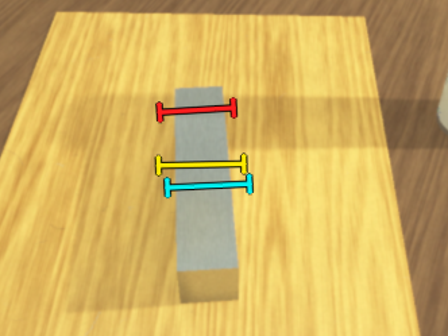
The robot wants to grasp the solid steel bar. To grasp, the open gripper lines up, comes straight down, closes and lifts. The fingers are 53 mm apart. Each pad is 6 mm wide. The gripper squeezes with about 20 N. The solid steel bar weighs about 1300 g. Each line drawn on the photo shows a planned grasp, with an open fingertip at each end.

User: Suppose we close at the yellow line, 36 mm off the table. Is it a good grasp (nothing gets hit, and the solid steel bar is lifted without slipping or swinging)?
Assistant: No
